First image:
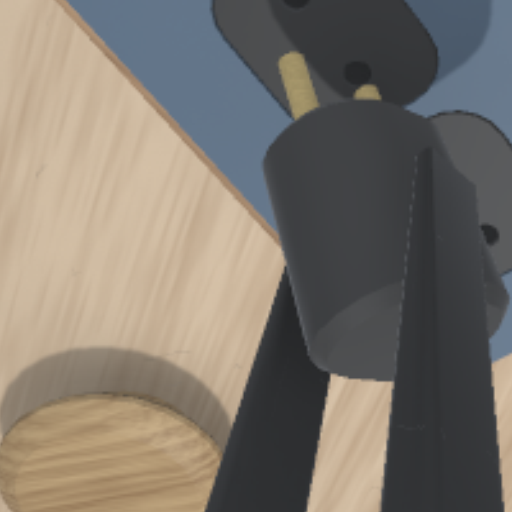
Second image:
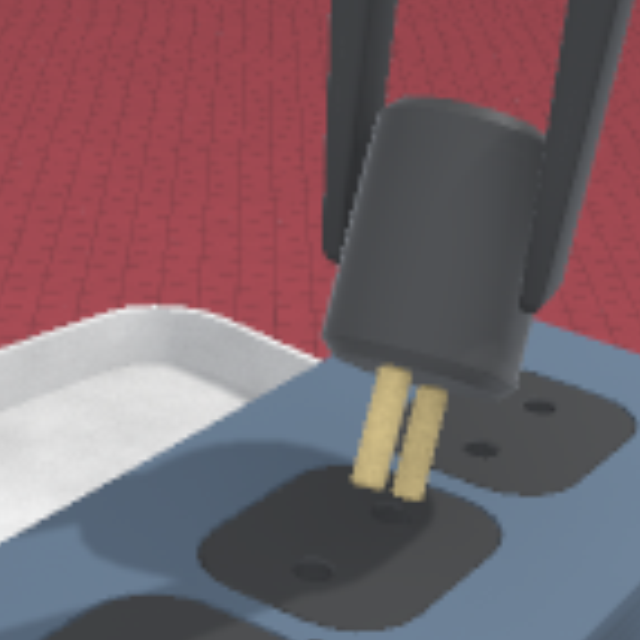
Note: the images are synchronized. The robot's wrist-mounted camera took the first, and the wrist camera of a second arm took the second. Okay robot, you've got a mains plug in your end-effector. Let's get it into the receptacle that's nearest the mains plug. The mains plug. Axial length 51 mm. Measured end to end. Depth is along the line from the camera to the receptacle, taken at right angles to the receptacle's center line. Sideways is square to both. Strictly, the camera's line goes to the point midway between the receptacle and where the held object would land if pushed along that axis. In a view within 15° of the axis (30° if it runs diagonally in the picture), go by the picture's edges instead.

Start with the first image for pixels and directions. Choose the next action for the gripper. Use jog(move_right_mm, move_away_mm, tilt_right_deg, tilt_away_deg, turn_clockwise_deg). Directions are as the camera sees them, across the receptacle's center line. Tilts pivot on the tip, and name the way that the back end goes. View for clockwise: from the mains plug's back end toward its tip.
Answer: jog(-2.7, -4.1, -28, -13, 10)
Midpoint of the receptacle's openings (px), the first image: (326, 36)
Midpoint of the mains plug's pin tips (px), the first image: (329, 75)
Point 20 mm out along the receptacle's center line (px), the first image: (306, 94)
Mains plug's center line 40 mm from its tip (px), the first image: (396, 273)
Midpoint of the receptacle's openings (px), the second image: (353, 540)
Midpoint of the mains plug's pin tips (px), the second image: (387, 493)
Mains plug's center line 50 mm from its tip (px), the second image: (476, 136)
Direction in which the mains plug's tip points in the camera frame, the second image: [-0.24, 0.96, -0.14]
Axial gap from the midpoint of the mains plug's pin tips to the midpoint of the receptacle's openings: 5.8 mm
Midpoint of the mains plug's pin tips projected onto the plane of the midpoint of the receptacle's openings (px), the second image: (382, 531)
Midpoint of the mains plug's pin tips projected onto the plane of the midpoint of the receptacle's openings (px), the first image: (334, 59)
